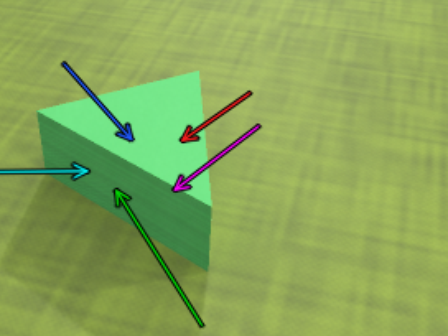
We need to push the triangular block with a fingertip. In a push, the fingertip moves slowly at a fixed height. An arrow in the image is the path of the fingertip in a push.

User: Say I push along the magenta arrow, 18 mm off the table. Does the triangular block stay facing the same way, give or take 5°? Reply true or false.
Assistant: false
